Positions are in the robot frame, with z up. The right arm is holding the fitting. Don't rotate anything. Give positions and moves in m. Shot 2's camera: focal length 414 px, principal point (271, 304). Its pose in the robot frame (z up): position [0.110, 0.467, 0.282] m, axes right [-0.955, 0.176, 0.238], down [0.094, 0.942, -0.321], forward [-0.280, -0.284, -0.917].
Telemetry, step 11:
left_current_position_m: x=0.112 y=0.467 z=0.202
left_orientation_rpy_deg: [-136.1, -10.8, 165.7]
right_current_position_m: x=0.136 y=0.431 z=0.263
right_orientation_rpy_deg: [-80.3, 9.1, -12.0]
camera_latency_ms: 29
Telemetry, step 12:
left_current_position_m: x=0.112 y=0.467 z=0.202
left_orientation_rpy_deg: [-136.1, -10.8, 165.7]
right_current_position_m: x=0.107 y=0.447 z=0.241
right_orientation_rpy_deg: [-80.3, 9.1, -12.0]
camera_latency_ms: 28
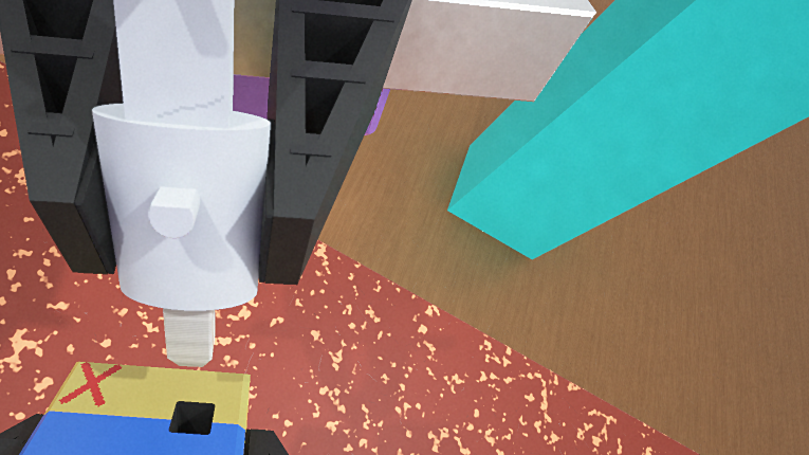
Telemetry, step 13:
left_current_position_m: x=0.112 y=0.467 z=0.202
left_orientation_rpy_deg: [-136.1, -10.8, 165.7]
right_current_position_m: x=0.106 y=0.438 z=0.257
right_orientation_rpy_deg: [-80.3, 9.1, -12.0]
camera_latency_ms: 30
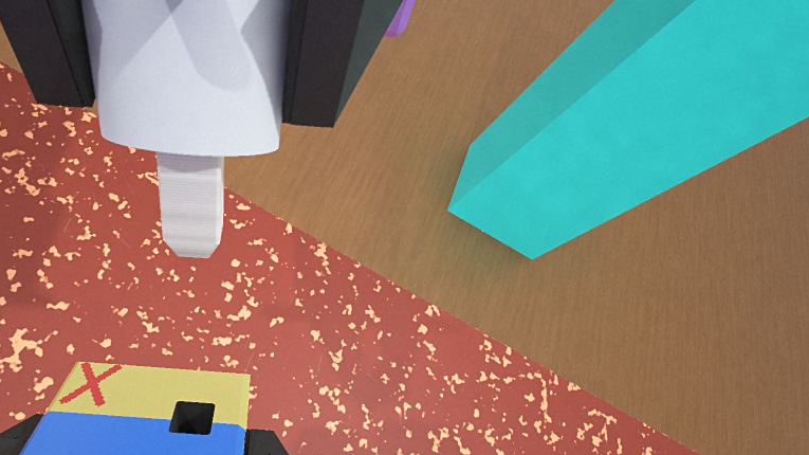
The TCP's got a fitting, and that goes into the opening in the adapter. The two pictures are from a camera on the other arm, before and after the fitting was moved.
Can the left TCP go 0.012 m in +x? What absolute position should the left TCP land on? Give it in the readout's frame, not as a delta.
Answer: x=0.124 y=0.467 z=0.202

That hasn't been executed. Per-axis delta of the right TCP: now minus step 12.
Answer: x=-0.001 y=-0.009 z=0.016
